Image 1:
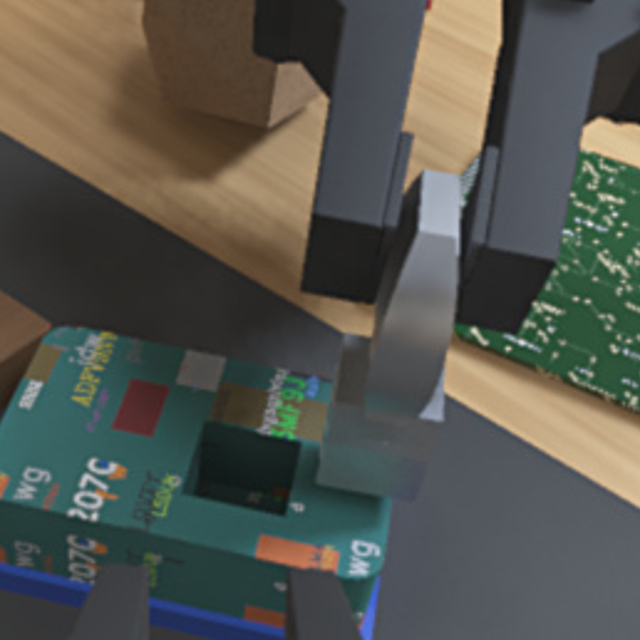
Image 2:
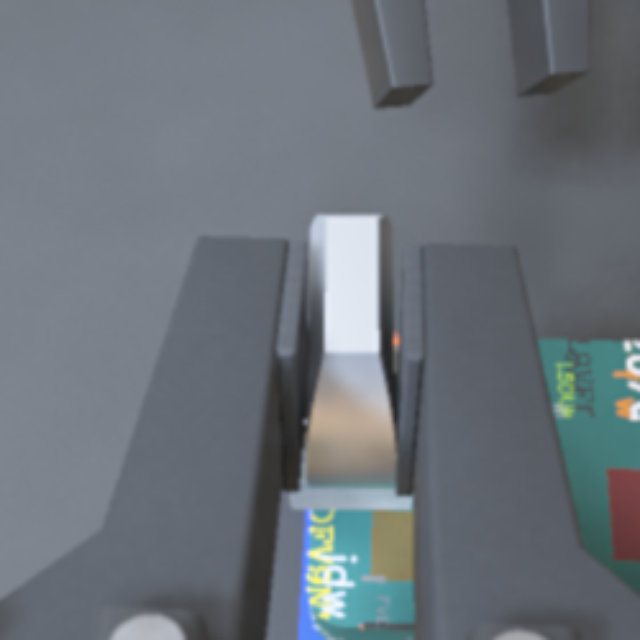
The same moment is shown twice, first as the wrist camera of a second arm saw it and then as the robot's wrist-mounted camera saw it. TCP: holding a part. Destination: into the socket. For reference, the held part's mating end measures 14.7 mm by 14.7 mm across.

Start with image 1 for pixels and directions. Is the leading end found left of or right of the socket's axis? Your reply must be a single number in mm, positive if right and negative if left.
+18.3
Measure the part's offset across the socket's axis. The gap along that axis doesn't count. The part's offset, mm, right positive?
18.3 mm
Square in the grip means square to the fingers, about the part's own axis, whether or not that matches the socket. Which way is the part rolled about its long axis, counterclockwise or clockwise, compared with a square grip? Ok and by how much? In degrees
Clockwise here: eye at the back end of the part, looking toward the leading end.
2 degrees counterclockwise
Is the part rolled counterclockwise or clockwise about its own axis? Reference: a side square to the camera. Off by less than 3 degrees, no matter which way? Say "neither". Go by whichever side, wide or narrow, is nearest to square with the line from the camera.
counterclockwise
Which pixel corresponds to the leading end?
[368, 458]
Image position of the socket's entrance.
[243, 466]
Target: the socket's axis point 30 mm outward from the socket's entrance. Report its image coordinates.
[266, 319]
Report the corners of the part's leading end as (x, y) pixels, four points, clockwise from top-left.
[327, 418], [416, 434], [411, 502], [317, 483]
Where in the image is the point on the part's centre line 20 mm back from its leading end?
[395, 362]
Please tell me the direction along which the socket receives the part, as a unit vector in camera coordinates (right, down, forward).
[-0.08, 0.69, 0.72]
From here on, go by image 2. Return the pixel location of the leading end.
[351, 454]
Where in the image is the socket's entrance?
[490, 449]
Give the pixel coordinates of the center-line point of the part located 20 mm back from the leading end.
[351, 395]
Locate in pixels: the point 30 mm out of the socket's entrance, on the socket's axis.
[525, 356]
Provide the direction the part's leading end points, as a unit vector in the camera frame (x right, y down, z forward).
[0.01, 0.45, 0.89]
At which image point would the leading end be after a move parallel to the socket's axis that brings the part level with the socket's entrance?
[351, 465]
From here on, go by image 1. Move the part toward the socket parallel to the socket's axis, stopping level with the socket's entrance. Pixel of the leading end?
[362, 478]
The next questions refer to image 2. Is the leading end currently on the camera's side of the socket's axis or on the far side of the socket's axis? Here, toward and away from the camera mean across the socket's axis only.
camera's side
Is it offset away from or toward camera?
Toward
